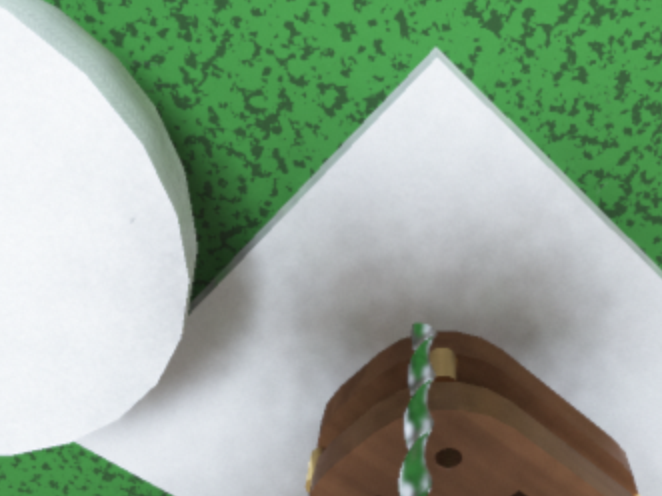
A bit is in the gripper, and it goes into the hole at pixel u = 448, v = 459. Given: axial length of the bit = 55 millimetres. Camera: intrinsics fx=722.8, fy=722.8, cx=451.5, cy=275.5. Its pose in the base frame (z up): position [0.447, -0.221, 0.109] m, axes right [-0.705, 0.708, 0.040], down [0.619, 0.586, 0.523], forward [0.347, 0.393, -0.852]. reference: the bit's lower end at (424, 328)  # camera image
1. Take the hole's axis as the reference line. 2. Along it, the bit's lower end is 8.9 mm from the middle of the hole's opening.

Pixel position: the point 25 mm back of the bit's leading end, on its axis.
(415, 481)
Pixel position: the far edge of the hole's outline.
(449, 469)
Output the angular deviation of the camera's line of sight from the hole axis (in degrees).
46°
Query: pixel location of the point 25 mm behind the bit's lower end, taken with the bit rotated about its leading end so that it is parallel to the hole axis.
(426, 481)
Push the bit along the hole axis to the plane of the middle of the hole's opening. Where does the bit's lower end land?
(423, 290)
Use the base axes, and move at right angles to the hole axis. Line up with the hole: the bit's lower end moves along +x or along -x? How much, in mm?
+x, 20.4 mm
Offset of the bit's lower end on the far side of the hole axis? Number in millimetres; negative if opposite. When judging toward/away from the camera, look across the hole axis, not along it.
-32.1
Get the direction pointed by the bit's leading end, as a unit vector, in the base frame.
[-0.03, 0.03, -1.00]
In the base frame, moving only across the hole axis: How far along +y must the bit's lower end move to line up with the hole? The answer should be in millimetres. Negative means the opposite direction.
25.0
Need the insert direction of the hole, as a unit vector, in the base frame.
[0.00, 0.00, -1.00]
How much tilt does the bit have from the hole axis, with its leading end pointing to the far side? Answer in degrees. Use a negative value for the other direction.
0
